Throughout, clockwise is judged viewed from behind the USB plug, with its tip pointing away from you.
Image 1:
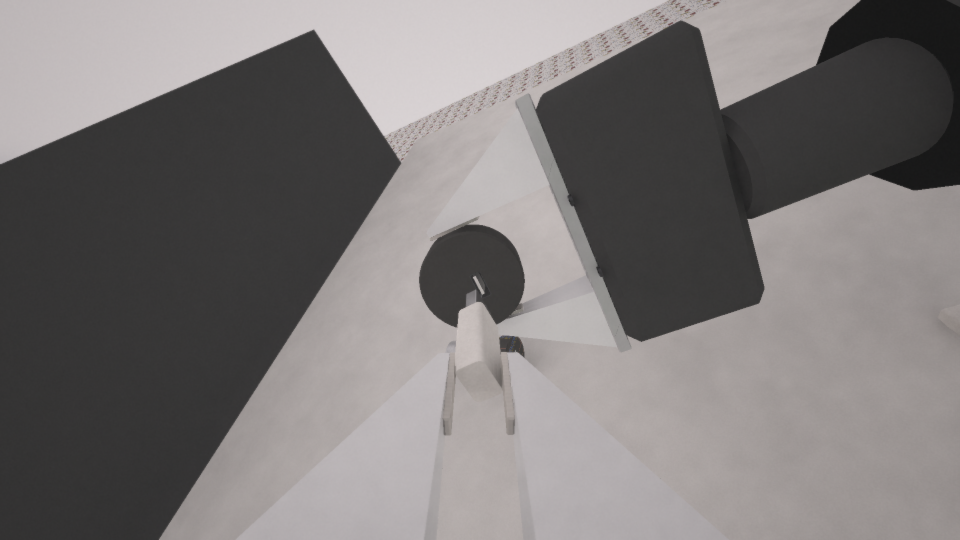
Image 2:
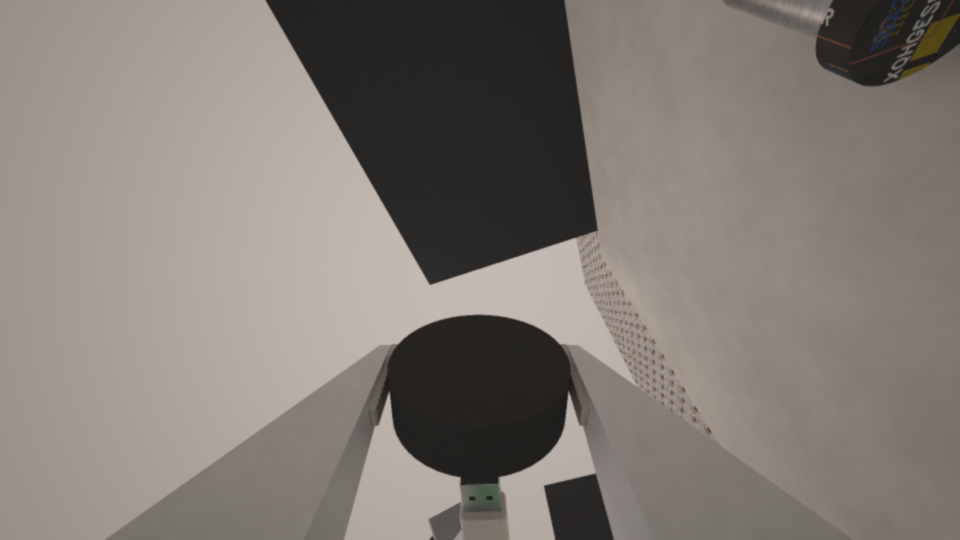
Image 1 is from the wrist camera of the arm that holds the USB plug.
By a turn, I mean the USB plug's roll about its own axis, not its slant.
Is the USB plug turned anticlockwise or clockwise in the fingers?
Anticlockwise
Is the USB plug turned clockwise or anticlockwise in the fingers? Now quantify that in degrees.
28 degrees anticlockwise
